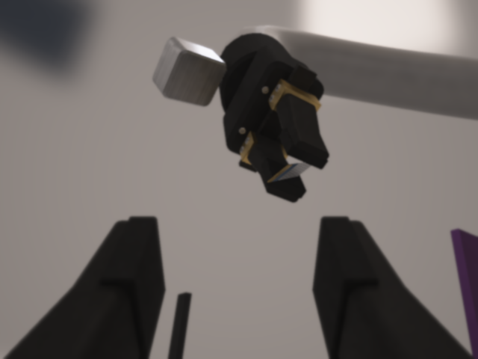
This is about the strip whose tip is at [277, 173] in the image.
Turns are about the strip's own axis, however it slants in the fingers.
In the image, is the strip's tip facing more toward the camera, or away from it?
toward
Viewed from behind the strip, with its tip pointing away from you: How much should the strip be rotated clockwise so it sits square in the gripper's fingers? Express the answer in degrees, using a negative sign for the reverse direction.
+16.8
